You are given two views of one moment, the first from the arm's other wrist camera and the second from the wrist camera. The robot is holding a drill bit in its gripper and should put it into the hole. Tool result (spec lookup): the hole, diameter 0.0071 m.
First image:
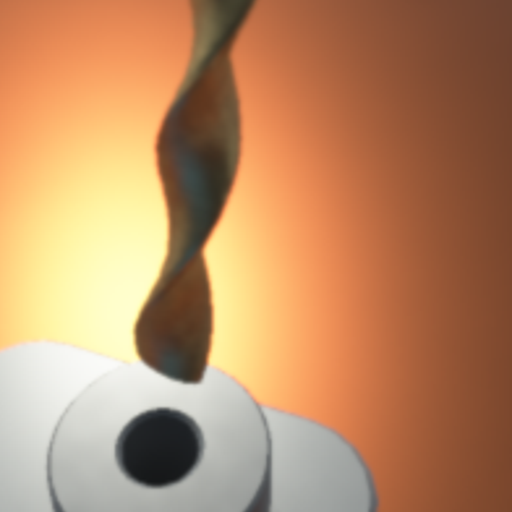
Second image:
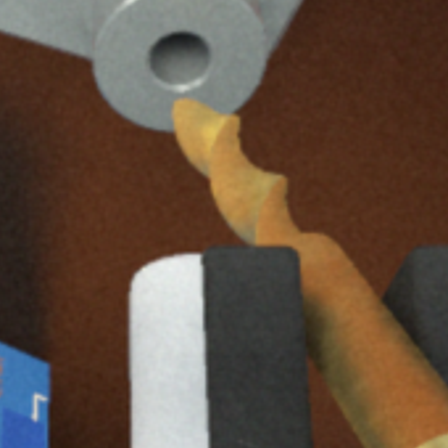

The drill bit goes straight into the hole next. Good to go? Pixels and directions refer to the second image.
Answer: Not yet. Tilt the drill bit's back end 10 deg to the left and 13 deg further from the camera, pivoting on its leading end. Shift the drill bit 1 mm to the left. Then guide it straight in.
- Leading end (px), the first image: x=168, y=364
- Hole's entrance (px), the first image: x=159, y=446
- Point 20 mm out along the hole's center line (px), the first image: x=146, y=292
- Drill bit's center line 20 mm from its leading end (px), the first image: x=198, y=147
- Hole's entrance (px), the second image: x=180, y=61
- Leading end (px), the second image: x=198, y=116
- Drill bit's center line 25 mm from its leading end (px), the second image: x=260, y=207
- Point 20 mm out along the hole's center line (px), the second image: x=191, y=164
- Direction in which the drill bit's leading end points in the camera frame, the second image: [-0.10, -0.46, 0.88]
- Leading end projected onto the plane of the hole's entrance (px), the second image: x=191, y=61
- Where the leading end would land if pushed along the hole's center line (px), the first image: x=174, y=446
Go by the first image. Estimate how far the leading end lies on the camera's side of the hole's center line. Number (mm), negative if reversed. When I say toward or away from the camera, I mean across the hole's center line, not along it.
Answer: 0
